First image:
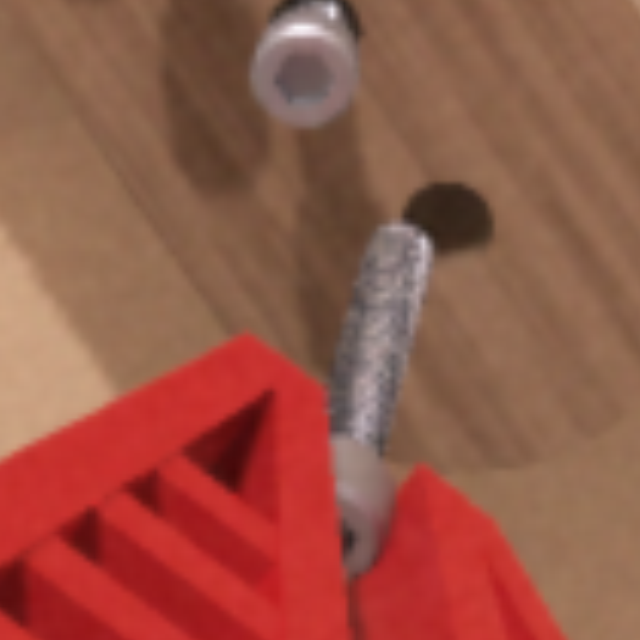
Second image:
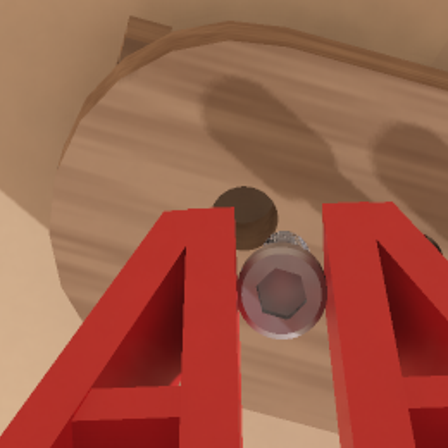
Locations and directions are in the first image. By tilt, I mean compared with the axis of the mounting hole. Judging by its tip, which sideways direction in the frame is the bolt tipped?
Right
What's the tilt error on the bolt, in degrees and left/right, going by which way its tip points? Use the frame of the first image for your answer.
7.5° right
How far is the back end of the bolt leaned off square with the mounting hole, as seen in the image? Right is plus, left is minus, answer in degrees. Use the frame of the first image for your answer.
-7.5°
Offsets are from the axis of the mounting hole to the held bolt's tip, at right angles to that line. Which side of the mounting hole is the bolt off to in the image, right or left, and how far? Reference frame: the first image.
Left, 2.0 mm
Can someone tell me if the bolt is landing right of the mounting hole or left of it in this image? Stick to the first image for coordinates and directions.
It's landing left of it.
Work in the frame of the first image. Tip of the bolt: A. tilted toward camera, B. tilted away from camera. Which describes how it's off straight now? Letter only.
A
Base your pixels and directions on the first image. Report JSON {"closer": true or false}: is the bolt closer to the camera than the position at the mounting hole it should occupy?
{"closer": true}
